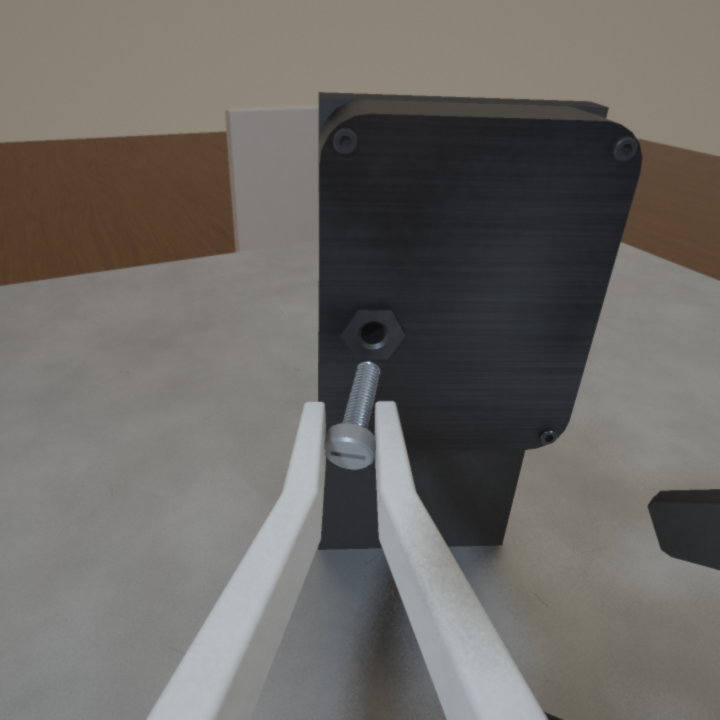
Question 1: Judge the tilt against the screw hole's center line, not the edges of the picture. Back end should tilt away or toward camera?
toward
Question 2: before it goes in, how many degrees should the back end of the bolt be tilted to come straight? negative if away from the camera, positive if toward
+12.1°
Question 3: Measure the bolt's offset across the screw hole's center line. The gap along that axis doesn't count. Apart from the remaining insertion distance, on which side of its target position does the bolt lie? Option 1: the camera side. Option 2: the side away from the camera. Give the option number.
2
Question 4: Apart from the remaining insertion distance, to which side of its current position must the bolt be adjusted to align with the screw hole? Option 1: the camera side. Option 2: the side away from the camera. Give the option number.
1
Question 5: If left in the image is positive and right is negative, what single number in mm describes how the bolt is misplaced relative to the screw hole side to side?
+2.5 mm
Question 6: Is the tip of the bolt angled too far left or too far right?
Too far right
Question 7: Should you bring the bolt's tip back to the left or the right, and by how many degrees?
The left, 16.0°
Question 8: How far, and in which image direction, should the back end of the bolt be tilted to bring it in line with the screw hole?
16.0° to the right
